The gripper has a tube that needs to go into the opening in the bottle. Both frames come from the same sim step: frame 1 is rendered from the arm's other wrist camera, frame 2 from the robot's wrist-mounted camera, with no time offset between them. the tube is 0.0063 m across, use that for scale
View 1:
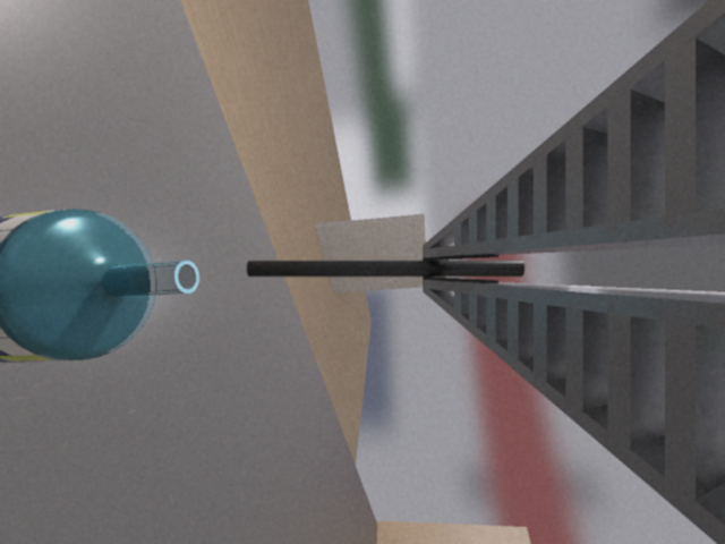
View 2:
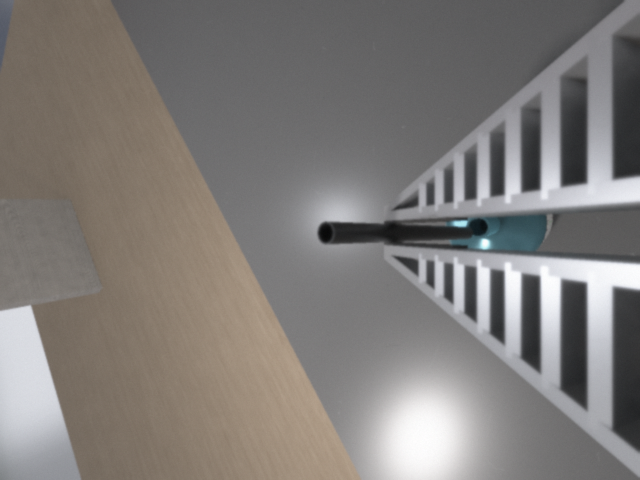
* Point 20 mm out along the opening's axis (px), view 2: (469, 229)
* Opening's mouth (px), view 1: (187, 276)
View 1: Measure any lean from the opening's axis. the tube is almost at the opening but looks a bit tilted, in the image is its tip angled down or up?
its tip is angled up.
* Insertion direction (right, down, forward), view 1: [-0.99, 0.07, 0.14]
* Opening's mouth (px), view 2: (478, 227)
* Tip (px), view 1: (249, 268)
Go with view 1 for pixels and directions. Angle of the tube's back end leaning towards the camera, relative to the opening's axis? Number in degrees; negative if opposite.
-7
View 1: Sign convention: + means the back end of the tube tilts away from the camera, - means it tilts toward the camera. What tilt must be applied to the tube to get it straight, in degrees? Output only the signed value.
-7
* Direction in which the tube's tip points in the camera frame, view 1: [-1.00, 0.00, 0.02]
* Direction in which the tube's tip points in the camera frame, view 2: [0.67, 0.00, 0.74]
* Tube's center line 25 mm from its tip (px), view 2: (445, 232)
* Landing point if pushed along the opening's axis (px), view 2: (478, 229)
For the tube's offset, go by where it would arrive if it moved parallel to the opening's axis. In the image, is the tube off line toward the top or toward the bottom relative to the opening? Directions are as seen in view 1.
Toward the top
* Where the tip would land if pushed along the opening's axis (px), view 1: (187, 273)
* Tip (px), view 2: (466, 232)
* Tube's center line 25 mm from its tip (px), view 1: (315, 268)
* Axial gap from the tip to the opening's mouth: 26.1 mm
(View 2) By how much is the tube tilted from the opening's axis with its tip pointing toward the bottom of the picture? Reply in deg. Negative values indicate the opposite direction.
4
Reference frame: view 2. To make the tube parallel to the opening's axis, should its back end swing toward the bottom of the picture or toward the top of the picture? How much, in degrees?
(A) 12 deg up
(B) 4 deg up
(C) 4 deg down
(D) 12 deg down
C
